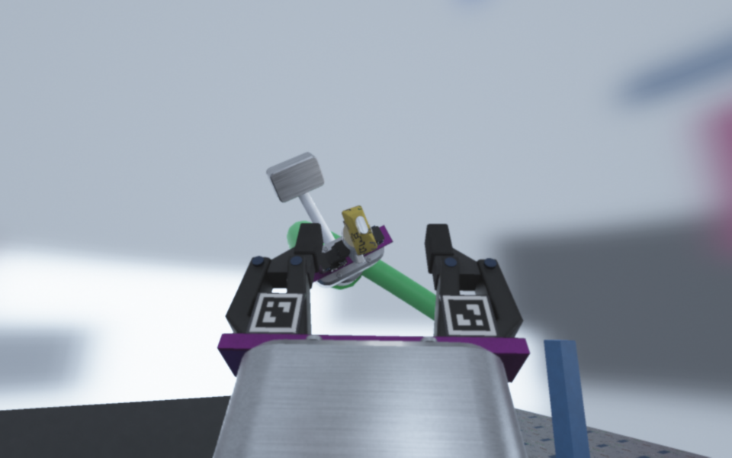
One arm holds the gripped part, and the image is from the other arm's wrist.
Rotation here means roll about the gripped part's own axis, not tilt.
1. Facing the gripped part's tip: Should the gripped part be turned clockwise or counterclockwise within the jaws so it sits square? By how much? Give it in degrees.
counterclockwise, 7°
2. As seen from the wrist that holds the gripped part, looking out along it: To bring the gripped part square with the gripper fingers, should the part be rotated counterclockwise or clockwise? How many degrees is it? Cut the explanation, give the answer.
clockwise, 7°
